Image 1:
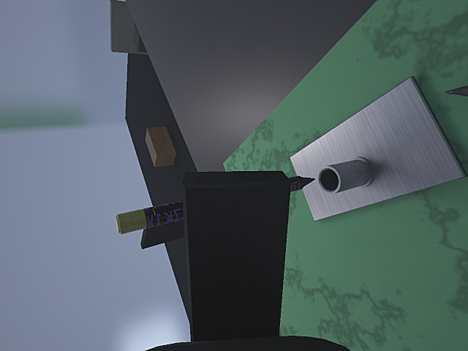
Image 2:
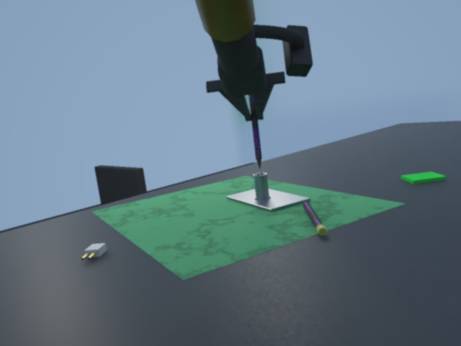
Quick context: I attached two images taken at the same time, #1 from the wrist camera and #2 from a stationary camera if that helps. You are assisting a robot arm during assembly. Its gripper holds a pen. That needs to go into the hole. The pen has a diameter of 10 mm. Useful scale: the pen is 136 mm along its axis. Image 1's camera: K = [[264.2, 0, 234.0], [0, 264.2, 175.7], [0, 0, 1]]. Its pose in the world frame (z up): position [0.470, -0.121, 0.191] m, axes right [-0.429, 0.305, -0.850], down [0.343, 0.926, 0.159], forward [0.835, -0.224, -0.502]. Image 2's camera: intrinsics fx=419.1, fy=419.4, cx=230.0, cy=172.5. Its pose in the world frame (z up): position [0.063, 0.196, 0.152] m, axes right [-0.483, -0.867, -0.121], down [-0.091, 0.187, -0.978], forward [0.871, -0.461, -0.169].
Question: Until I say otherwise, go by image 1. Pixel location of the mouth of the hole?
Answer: (328, 180)

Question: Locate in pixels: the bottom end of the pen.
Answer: (314, 179)

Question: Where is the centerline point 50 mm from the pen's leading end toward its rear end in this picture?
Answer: (260, 191)

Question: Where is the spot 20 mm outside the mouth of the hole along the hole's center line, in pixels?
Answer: (308, 185)

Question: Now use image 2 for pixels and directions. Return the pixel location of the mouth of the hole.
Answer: (260, 174)

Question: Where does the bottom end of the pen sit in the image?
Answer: (259, 169)

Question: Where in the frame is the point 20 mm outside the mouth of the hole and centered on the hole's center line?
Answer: (258, 161)

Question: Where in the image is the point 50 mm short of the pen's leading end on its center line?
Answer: (256, 137)

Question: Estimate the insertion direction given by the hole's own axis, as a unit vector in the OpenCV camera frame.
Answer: [0.12, 0.98, 0.17]

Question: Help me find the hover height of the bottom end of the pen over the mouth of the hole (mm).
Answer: 6.9 mm

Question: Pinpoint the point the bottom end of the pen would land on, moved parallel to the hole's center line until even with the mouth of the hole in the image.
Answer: (260, 173)

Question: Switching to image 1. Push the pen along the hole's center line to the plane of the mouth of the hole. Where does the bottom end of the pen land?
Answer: (321, 177)

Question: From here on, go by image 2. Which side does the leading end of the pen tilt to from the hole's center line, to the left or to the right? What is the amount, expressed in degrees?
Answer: 0 degrees

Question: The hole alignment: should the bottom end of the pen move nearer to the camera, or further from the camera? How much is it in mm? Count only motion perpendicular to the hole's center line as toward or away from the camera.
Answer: nearer, 6.6 mm

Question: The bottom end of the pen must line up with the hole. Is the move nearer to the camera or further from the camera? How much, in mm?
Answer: nearer, 6.6 mm

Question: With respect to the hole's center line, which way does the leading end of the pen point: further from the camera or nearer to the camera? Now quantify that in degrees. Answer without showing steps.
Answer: 0 degrees
